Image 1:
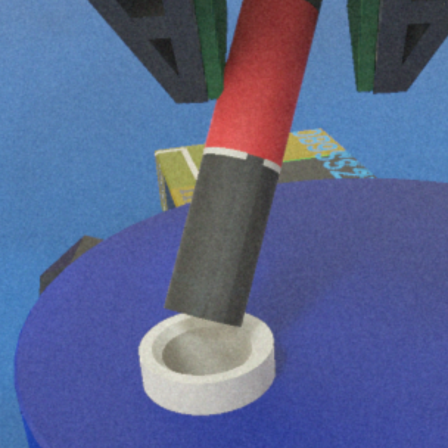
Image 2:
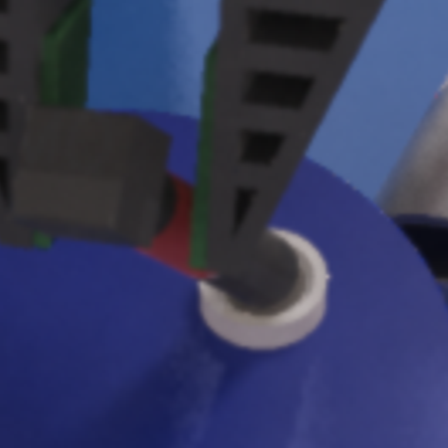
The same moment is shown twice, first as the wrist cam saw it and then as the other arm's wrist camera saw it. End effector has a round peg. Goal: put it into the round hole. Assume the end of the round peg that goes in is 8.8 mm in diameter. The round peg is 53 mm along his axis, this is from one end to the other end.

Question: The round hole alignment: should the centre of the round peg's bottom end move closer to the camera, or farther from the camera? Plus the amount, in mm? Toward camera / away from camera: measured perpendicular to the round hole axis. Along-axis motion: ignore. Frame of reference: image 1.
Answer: closer, 1 mm

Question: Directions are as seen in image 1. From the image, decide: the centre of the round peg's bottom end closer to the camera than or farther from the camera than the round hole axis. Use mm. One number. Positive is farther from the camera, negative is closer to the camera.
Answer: 1

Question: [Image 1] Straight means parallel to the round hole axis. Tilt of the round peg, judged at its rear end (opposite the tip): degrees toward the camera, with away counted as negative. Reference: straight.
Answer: -28°

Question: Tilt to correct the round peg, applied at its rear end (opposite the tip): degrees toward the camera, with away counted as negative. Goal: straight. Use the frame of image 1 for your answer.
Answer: 28°

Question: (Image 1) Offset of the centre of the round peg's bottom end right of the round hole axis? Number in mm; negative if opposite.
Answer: 0

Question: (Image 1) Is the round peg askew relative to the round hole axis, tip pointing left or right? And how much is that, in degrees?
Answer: left, 20°

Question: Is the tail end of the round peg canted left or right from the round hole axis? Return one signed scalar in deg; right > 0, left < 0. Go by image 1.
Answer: 20
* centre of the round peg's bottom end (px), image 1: (202, 317)
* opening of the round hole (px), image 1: (206, 343)
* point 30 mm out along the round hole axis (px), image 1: (178, 71)
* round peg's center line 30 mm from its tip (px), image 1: (268, 57)
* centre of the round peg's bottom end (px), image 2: (263, 270)
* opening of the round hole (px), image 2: (262, 277)
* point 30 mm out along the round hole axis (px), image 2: (262, 97)
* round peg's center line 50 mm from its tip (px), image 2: (81, 171)
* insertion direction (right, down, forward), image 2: [0.05, 0.59, 0.81]
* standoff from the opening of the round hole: 3 mm
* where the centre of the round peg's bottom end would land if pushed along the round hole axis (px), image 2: (263, 285)
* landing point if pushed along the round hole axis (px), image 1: (204, 337)

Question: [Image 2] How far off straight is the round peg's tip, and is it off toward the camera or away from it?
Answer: 28°, away from the camera
